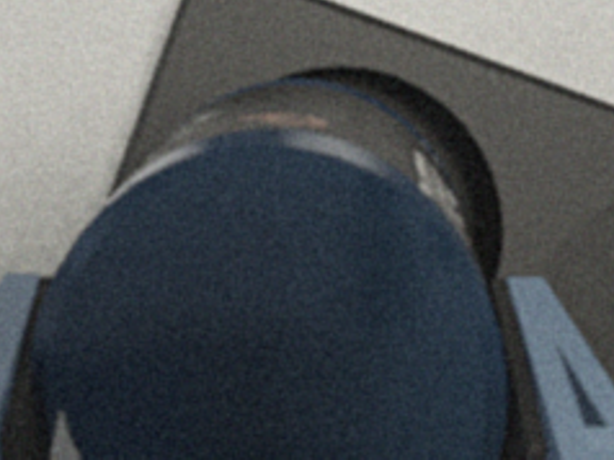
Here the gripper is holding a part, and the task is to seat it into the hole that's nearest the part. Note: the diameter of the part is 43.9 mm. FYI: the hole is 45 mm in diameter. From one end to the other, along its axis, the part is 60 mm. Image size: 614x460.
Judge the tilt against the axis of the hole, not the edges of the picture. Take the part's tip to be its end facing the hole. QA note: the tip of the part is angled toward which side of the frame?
Right
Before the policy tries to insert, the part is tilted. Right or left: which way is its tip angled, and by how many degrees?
Right, 4 degrees
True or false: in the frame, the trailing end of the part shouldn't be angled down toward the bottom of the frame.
True
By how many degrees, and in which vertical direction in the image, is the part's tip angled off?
2° up
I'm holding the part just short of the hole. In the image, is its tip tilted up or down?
Up
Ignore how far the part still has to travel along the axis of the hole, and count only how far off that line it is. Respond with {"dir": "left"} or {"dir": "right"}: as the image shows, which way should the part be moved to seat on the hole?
{"dir": "right"}
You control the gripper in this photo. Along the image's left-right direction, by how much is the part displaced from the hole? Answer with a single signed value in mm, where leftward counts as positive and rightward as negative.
+6.2 mm
